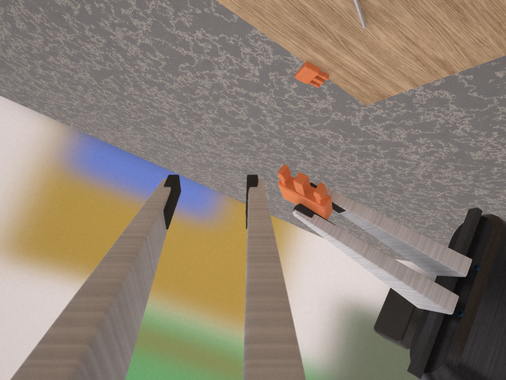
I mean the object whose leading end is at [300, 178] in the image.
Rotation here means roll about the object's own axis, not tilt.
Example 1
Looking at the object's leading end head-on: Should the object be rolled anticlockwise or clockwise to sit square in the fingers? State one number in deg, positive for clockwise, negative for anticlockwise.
-5
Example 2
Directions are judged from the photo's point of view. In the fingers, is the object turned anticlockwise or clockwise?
Clockwise
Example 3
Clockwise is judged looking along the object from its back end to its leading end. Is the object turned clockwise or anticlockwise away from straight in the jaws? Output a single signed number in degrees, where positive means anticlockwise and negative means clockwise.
5
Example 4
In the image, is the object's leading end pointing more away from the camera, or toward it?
Toward
